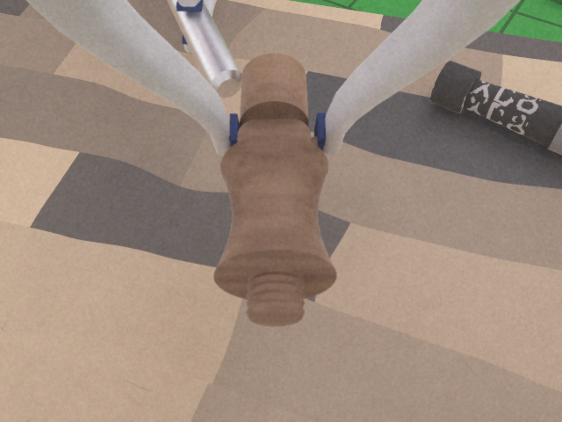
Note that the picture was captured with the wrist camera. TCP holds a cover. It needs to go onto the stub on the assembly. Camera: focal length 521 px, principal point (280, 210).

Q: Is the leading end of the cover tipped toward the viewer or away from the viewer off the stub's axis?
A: away
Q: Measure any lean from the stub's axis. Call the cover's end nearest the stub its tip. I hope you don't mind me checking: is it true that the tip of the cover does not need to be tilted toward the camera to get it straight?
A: No
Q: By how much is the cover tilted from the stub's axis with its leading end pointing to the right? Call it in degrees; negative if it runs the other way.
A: 21
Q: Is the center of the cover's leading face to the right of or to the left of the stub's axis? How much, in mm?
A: 14.3 mm right
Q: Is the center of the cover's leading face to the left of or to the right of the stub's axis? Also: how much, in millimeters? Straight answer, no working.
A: 14.3 mm right
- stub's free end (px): (229, 88)
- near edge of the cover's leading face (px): (264, 53)
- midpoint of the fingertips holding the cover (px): (277, 144)
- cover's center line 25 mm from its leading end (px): (274, 138)
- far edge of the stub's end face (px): (233, 95)
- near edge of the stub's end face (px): (224, 81)
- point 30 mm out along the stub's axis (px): (263, 157)
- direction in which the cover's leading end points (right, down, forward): [-0.01, -0.85, 0.53]
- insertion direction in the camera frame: [-0.39, -0.79, 0.48]
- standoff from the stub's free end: 3.9 mm
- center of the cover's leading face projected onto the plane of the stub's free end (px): (269, 70)
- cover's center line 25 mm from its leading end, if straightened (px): (306, 134)
